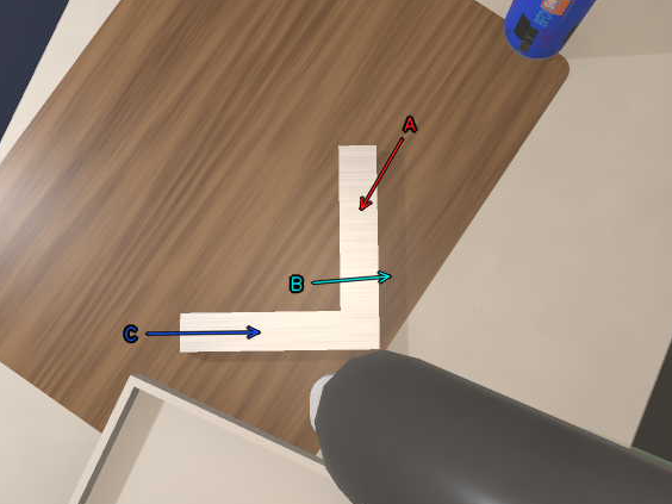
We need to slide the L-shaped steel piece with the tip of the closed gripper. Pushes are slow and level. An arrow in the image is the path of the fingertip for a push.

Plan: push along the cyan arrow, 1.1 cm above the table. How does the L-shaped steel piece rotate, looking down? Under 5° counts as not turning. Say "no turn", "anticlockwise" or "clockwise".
no turn
